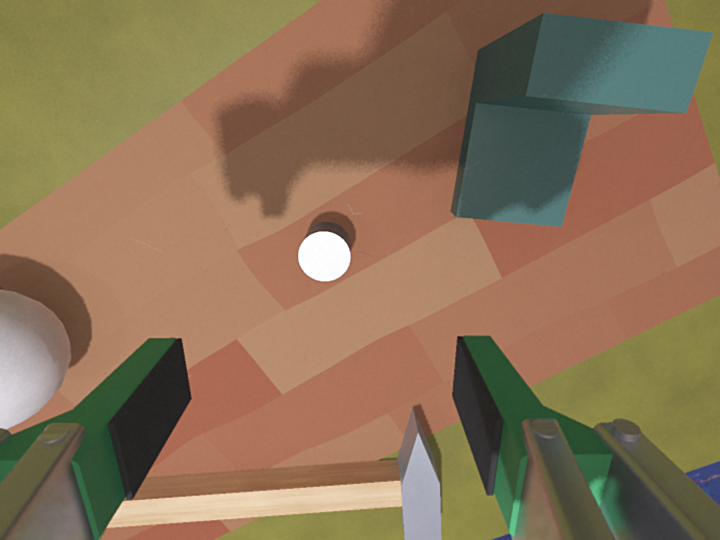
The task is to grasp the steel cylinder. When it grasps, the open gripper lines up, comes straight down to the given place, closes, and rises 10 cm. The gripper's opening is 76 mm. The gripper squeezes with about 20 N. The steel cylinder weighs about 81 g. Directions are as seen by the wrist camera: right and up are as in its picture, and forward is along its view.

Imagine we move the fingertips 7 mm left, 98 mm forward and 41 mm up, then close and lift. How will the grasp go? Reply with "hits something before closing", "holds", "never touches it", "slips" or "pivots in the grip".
holds
